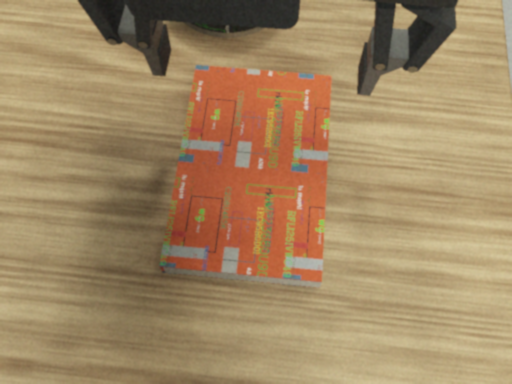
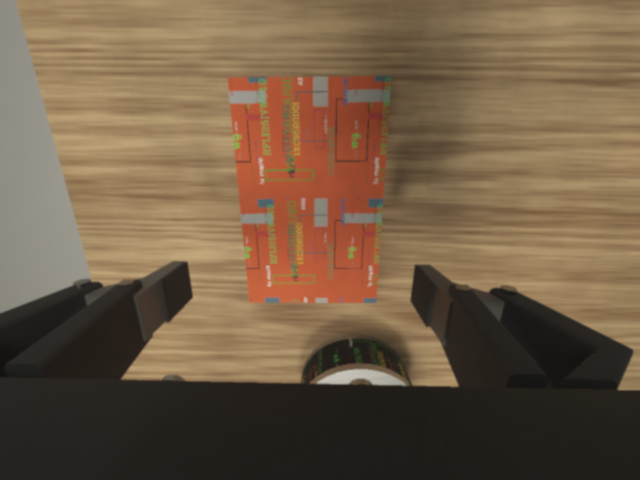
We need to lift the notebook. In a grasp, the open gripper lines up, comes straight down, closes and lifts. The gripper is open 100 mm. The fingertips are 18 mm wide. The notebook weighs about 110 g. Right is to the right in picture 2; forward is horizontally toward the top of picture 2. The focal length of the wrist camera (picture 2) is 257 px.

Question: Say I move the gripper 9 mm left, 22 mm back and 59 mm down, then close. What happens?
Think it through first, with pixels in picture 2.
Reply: Open fingertips: (225, 270) and (368, 272)
Their height above the table: 5 mm
Way in: a finger hits the notebook at (371, 264).
Answer: A finger hits the notebook on the way in.
